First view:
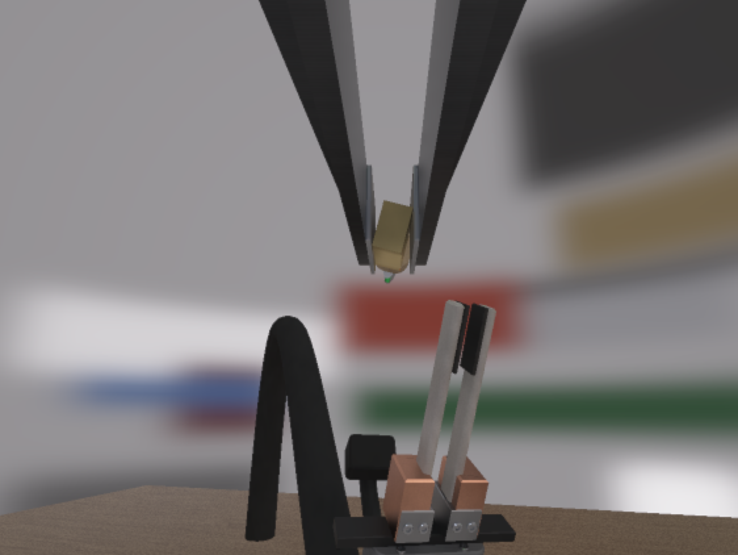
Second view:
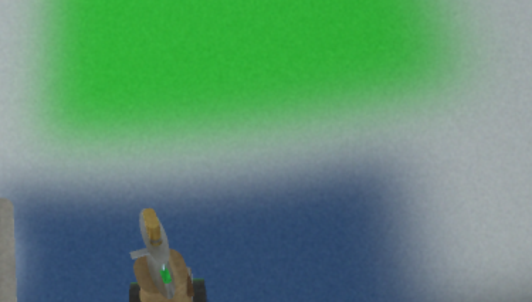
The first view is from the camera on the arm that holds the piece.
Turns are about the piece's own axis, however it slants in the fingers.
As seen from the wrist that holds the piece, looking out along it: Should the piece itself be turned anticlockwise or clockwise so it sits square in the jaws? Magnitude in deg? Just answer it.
14° anticlockwise
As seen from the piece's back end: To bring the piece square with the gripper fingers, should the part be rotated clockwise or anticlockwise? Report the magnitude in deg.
14° anticlockwise
